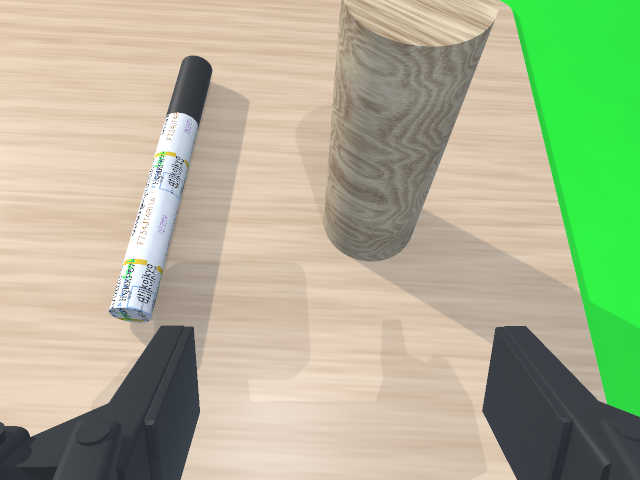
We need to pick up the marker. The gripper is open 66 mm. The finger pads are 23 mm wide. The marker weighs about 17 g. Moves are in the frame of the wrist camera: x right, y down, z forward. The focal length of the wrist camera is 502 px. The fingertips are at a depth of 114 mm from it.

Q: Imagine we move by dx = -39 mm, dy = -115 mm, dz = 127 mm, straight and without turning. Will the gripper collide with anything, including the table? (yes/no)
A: yes

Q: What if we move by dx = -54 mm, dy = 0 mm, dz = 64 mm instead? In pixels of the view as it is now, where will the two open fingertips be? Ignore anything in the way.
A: (89, 322) and (276, 323)

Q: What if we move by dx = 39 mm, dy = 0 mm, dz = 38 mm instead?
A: (359, 337) and (575, 337)

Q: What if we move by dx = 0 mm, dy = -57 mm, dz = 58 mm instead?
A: (238, 157) and (431, 160)

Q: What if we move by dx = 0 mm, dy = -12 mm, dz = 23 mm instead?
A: (218, 305) and (460, 306)
